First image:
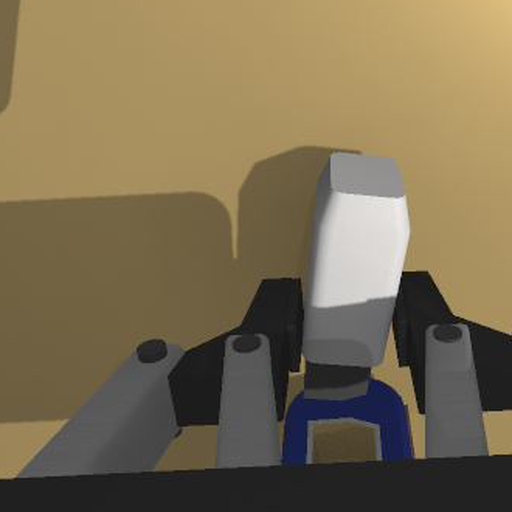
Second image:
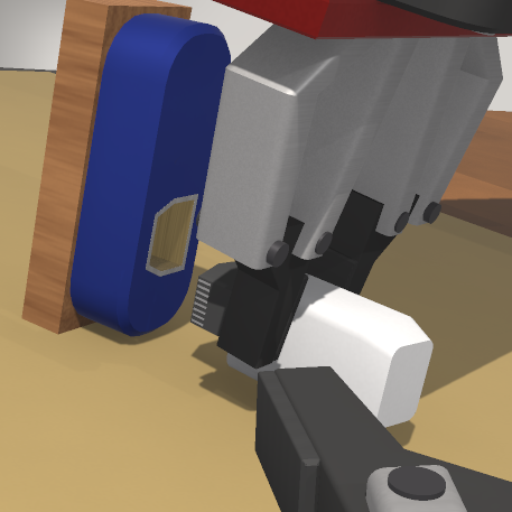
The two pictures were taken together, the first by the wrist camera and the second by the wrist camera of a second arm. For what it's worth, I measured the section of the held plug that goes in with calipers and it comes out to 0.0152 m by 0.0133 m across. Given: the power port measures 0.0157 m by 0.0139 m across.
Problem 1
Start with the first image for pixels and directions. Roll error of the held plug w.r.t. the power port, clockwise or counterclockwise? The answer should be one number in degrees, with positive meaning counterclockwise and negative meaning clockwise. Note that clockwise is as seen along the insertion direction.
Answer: 1
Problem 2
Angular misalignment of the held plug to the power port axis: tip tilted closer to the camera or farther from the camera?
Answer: Farther
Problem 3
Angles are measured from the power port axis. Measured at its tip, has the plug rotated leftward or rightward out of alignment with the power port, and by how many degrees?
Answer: Leftward, 12°
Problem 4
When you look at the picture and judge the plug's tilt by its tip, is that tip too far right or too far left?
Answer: The tip is too far left.
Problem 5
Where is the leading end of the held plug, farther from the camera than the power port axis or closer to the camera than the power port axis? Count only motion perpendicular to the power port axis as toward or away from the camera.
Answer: Farther
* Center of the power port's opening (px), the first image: (343, 450)
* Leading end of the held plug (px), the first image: (334, 374)
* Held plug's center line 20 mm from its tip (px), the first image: (346, 302)
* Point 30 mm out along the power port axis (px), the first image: (329, 346)
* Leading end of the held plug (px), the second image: (215, 295)
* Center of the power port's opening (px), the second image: (171, 237)
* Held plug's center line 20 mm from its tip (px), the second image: (285, 328)
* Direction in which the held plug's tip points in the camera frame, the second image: [-0.58, -0.34, 0.74]
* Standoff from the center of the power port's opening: 13.2 mm
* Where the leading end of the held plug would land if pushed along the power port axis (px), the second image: (165, 276)
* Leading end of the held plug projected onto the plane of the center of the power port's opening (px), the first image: (340, 416)
